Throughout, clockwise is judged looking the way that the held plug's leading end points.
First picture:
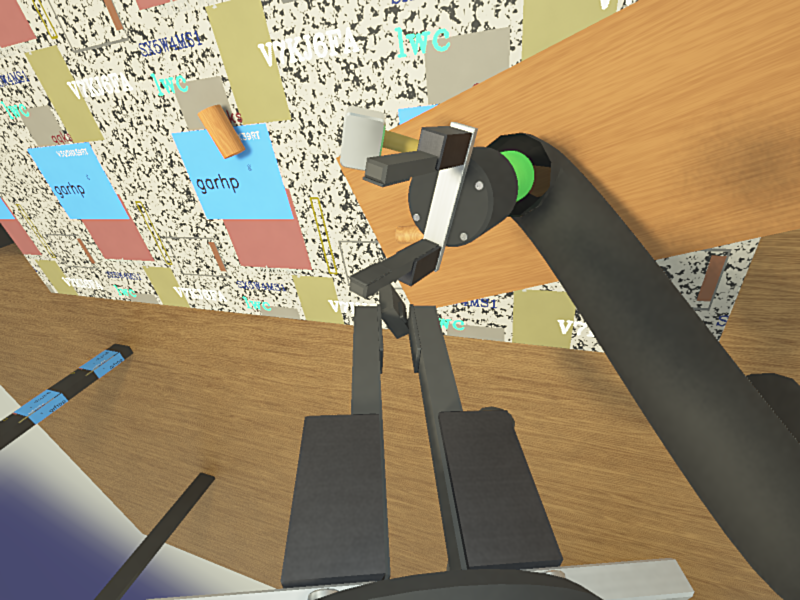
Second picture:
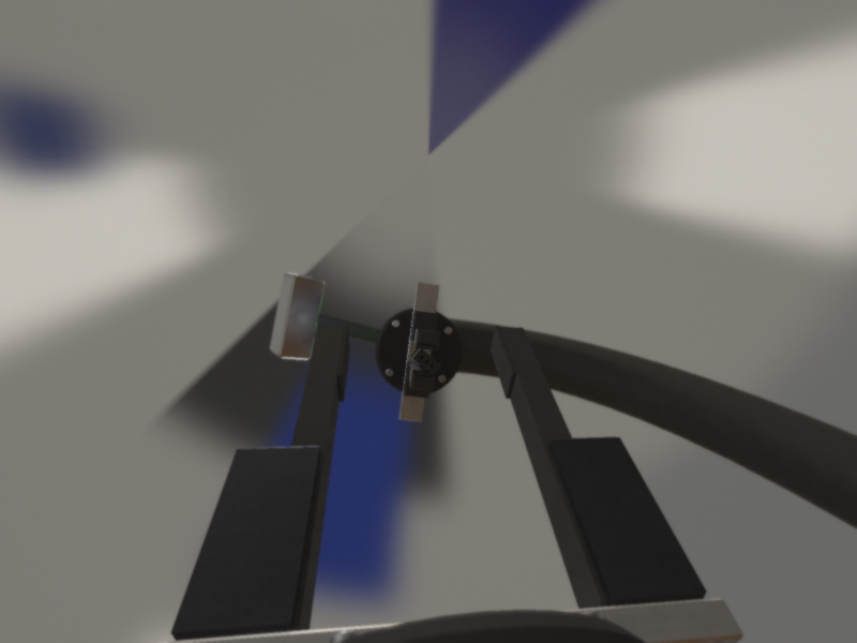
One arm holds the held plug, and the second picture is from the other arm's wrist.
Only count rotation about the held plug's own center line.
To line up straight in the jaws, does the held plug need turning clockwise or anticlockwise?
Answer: clockwise
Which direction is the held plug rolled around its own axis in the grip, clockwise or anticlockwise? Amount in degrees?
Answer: 32 degrees anticlockwise
